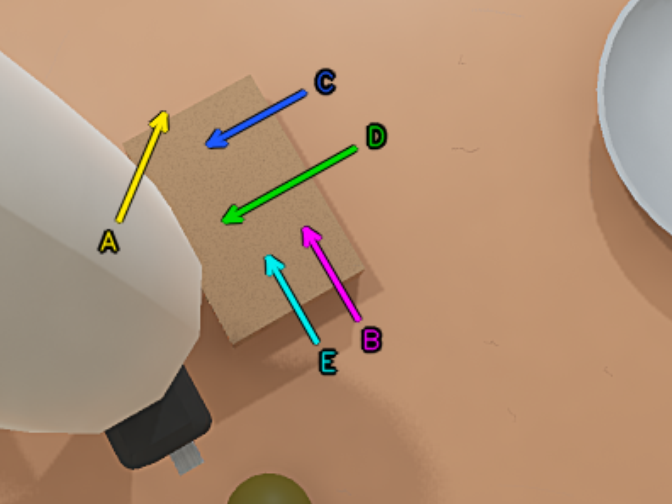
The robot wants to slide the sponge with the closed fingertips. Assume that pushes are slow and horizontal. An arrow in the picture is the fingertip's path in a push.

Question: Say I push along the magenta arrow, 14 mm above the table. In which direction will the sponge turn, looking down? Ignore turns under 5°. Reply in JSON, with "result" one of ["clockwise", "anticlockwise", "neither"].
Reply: {"result": "anticlockwise"}
